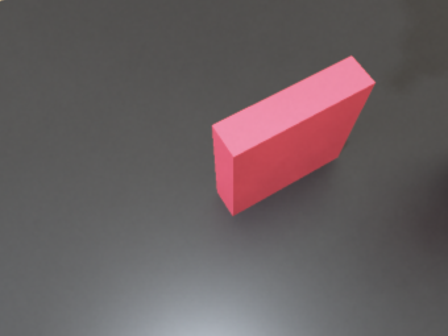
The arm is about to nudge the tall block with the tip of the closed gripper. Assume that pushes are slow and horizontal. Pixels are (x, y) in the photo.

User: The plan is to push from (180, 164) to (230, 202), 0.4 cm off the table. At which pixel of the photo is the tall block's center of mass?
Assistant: (286, 144)

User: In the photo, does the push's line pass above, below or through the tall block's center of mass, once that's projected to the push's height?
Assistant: Below it

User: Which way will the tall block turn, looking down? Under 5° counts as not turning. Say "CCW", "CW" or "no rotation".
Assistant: CCW
